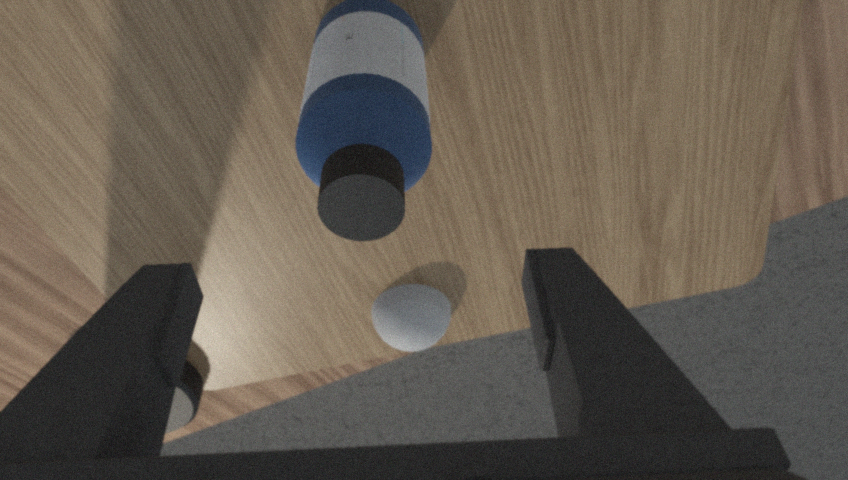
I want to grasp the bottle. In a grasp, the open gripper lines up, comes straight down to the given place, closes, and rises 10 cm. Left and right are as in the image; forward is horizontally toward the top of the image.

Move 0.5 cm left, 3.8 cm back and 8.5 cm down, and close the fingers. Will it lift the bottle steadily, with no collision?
Yes.
